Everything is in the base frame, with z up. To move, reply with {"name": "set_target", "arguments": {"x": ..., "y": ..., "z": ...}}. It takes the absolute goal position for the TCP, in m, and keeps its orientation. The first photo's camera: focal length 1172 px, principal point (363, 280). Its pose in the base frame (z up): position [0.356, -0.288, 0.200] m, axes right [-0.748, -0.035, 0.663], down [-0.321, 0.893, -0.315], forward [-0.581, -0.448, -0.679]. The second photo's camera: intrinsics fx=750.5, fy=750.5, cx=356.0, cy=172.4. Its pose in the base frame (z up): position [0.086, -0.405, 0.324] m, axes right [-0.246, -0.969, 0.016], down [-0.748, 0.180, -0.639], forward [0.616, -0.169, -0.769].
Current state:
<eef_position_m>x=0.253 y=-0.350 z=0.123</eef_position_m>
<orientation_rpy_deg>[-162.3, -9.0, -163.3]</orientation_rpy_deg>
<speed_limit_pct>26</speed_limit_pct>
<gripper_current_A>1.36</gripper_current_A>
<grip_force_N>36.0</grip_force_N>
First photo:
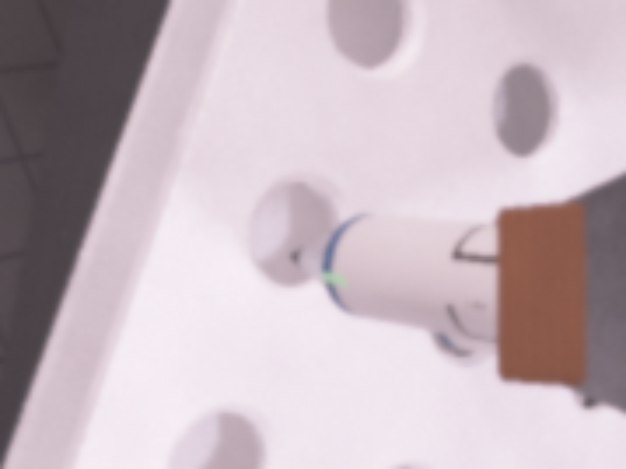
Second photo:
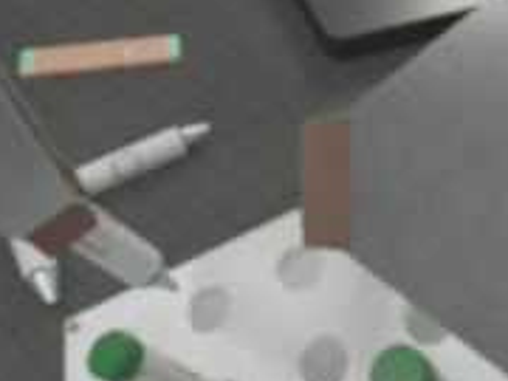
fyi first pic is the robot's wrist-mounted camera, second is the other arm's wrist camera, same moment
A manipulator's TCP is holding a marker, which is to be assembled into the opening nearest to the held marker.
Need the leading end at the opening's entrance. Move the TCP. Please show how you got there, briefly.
Now at x=0.253 y=-0.350 z=0.123
Move by x=-0.007 y=-0.010 z=-0.008
x: 0.253 - 0.007 = 0.246
y: -0.350 - 0.010 = -0.360
z: 0.123 - 0.008 = 0.115
So: {"name": "set_target", "arguments": {"x": 0.246, "y": -0.360, "z": 0.115}}
